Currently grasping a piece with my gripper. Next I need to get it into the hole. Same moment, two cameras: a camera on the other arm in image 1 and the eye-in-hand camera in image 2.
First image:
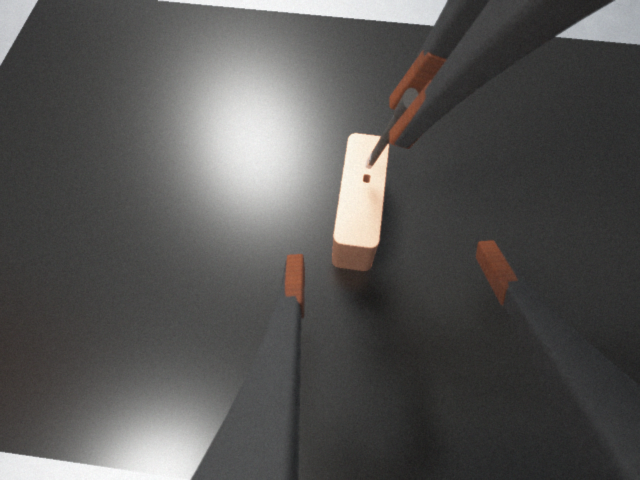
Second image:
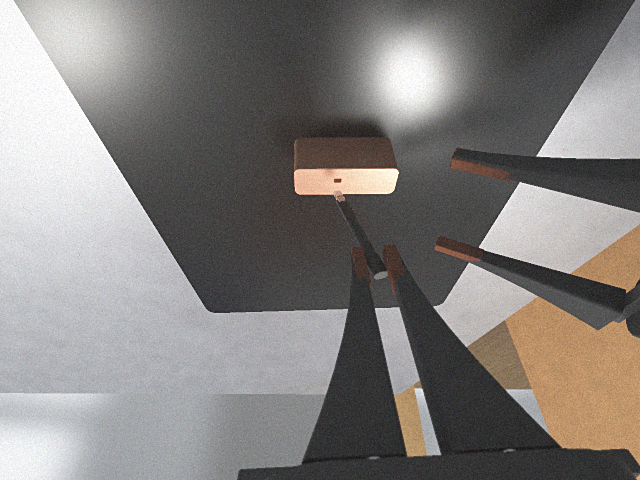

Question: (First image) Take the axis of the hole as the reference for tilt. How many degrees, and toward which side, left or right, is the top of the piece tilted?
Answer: 8 degrees, right
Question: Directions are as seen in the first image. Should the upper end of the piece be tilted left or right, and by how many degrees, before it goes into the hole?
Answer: Left, 8 degrees
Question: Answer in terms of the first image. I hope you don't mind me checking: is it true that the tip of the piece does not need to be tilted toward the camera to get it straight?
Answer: No
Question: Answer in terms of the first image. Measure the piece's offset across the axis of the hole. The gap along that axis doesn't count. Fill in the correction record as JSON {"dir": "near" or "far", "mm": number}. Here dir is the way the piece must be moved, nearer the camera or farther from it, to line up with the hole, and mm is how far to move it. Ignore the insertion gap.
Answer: {"dir": "near", "mm": 1}
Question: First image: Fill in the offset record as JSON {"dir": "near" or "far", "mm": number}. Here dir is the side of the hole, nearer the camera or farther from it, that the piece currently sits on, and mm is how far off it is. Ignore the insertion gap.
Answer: {"dir": "far", "mm": 1}
